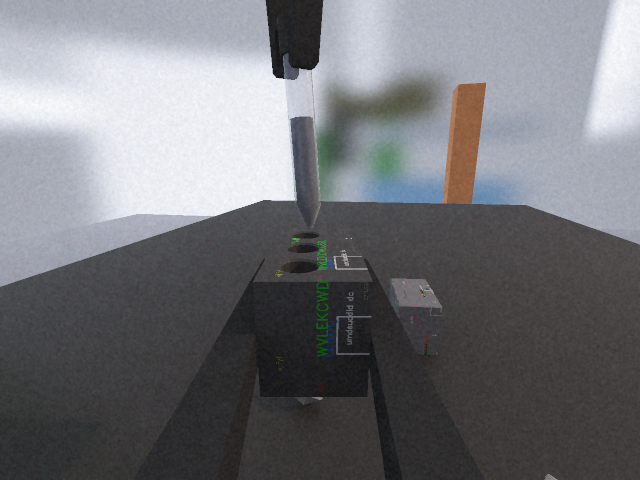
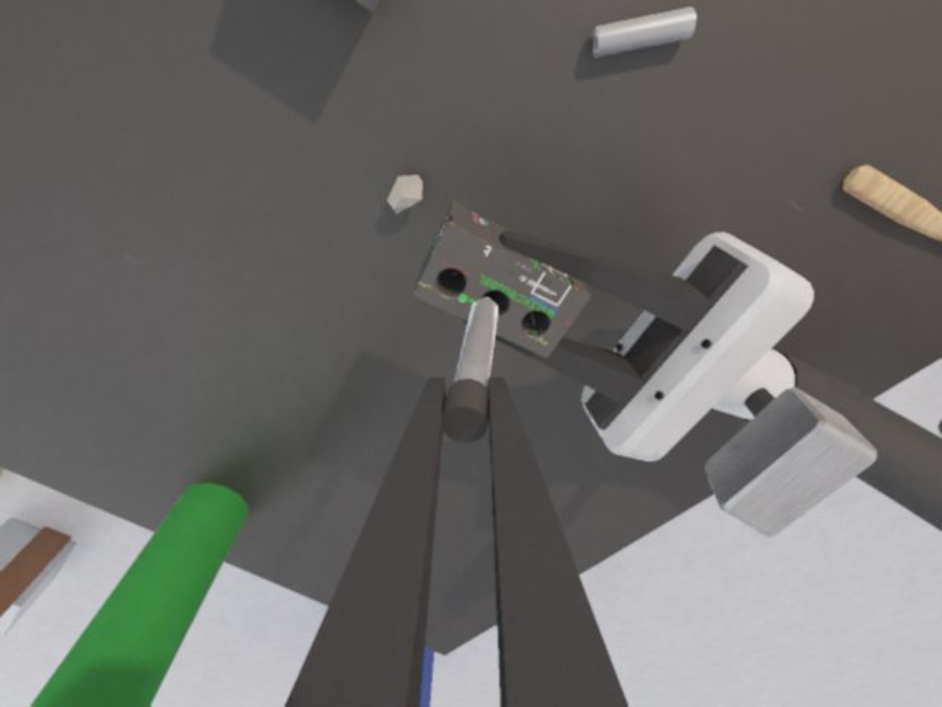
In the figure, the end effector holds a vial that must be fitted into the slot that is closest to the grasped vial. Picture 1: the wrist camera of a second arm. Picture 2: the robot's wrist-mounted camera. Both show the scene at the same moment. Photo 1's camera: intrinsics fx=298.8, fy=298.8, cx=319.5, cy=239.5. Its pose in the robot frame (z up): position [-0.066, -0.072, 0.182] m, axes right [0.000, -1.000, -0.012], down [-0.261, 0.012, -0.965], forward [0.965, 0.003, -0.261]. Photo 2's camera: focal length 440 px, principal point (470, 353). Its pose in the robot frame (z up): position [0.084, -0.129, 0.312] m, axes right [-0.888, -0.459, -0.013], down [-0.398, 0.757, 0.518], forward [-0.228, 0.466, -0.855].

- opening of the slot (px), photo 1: (303, 247)
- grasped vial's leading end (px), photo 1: (309, 227)
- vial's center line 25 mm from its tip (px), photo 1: (304, 161)
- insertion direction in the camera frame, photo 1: [0.00, 0.97, 0.26]
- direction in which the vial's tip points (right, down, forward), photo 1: [0.07, 0.98, 0.19]
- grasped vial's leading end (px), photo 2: (486, 300)
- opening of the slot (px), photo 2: (494, 304)
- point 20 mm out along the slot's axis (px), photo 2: (496, 327)
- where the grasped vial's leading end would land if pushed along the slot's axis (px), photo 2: (486, 293)
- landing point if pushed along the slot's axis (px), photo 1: (310, 243)

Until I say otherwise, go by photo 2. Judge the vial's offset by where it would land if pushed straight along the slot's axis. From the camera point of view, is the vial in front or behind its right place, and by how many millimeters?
In front, 5.0 mm

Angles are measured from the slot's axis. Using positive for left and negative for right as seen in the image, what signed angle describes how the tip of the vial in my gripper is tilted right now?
-6°

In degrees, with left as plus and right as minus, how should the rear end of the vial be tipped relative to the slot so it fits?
-6°

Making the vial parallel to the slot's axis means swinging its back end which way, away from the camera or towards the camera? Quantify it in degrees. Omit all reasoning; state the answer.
1° towards

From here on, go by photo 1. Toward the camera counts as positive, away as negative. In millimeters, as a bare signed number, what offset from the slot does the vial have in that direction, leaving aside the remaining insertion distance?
-5.2

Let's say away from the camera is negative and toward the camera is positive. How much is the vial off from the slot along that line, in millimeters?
-5.2 mm
